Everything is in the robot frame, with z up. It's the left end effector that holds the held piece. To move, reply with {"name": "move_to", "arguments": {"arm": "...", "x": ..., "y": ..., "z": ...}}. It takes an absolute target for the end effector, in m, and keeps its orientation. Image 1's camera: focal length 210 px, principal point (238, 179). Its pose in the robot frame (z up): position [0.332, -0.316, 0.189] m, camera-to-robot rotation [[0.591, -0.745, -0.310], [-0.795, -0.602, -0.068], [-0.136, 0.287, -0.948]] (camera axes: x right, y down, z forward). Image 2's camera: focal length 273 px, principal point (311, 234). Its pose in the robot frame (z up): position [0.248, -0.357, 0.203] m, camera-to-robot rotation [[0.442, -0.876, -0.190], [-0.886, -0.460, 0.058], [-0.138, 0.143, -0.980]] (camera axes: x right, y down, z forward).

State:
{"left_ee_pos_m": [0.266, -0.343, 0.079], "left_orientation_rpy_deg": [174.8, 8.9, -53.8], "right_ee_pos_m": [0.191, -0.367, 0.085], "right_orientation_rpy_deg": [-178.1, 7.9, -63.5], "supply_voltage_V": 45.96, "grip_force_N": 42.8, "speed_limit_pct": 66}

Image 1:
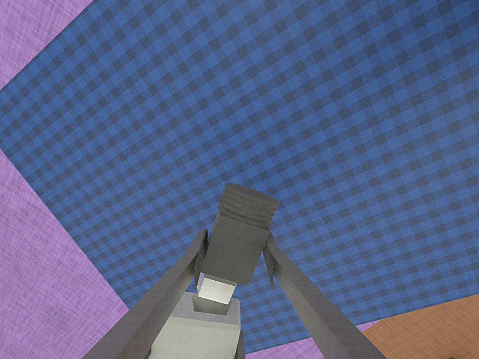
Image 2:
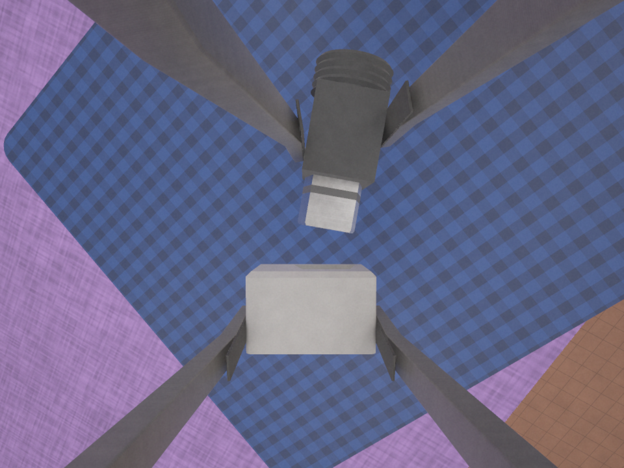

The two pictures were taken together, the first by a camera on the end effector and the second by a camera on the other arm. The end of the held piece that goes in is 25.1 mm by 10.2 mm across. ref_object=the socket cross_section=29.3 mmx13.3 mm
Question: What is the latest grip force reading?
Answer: 42.8 N

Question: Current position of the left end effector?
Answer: [0.266, -0.343, 0.079]

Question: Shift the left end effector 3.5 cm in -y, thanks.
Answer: {"name": "move_to", "arguments": {"arm": "left", "x": 0.266, "y": -0.378, "z": 0.079}}
